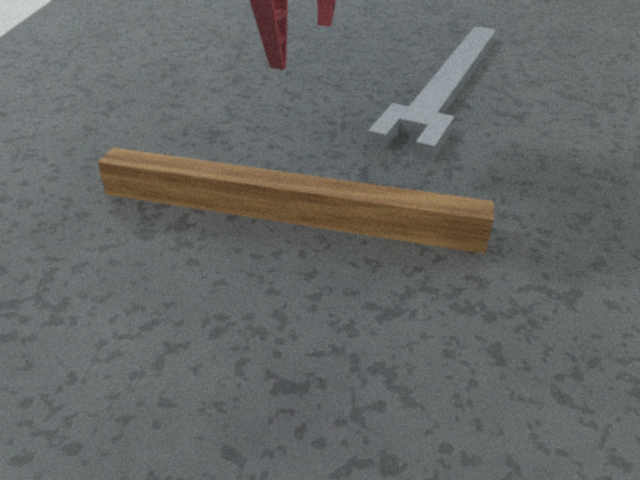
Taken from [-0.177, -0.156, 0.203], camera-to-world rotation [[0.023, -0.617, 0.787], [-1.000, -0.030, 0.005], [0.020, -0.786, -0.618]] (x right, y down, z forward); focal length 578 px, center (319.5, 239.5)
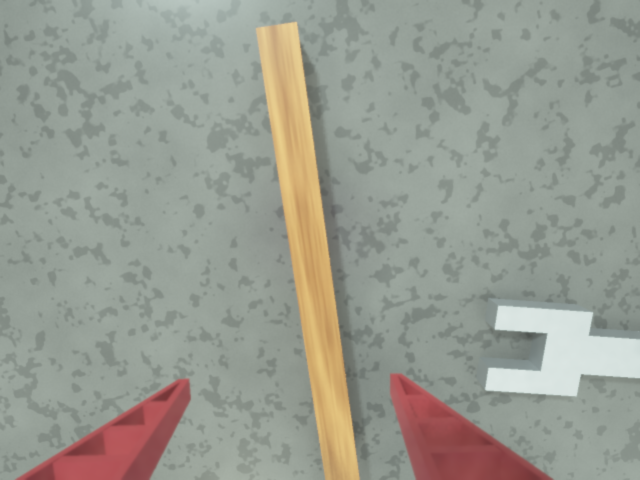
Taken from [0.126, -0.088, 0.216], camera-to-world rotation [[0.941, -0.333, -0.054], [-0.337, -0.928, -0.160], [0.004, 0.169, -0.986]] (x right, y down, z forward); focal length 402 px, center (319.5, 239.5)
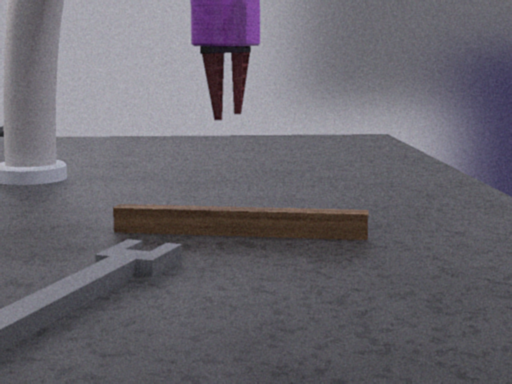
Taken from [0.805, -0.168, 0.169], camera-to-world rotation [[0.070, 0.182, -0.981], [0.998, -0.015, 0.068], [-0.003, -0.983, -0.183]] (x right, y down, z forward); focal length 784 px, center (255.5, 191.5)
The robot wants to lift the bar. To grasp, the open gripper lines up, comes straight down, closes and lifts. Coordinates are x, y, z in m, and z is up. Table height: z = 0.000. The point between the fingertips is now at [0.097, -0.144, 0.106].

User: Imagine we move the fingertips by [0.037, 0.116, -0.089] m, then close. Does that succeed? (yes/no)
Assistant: yes

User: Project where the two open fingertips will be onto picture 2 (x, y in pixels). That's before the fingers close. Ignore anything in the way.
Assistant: [227, 42] and [354, 39]

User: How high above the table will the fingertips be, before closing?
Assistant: 0.017 m

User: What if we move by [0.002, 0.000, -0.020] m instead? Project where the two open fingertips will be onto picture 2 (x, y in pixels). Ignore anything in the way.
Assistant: [213, 355] and [384, 351]

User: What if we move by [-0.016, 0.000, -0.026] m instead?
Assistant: [171, 364] and [334, 360]

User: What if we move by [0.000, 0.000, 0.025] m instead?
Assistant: [156, 445] and [408, 439]
